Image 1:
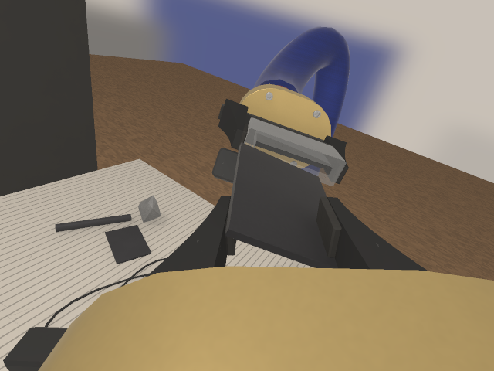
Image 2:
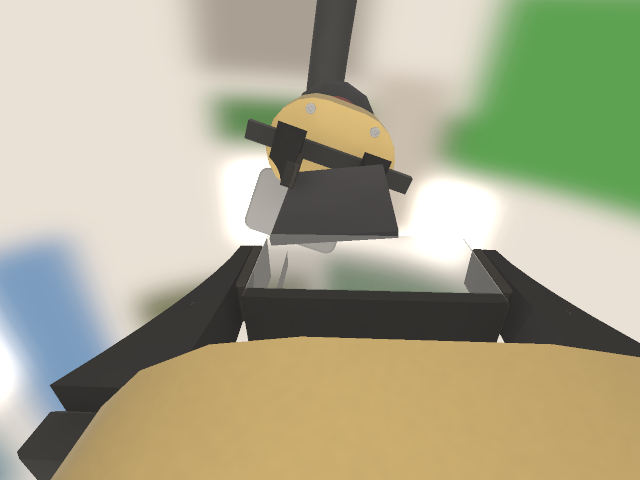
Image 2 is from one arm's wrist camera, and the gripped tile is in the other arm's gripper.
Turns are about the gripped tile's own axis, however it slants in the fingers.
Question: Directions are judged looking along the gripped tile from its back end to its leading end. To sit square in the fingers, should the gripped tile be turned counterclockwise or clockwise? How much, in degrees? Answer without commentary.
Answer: counterclockwise, 25°

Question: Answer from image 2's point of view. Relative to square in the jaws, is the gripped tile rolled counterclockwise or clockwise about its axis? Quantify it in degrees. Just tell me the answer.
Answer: counterclockwise, 25°

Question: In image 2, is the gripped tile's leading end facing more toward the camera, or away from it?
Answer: toward

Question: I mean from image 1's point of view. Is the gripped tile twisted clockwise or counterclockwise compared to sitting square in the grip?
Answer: clockwise
